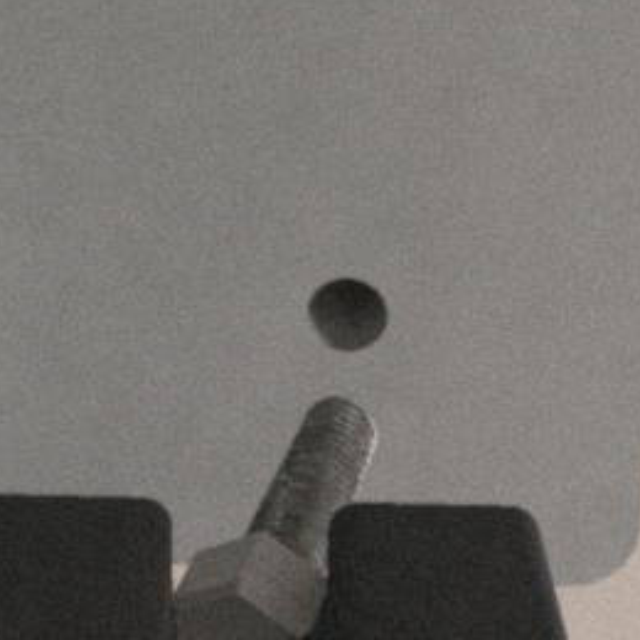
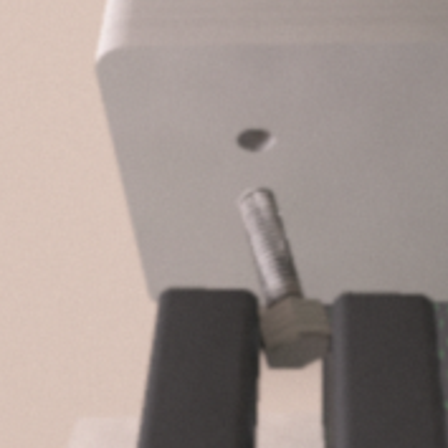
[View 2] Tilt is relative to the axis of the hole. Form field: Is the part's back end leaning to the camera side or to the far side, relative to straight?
The back end leans 3.2° to the camera side.
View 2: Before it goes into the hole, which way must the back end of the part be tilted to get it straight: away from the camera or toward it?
The back end must be tilted 3.2° away from the camera.
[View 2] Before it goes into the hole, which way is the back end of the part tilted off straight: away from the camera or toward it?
The back end is tilted 3.2° toward the camera.
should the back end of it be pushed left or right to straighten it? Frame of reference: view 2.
left
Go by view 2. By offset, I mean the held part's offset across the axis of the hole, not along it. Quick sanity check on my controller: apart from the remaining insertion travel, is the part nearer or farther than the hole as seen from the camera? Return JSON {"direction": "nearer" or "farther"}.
{"direction": "nearer"}
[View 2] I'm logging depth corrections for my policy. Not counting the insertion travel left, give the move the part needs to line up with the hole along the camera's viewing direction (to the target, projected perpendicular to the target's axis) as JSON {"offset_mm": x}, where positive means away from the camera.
{"offset_mm": 2.3}
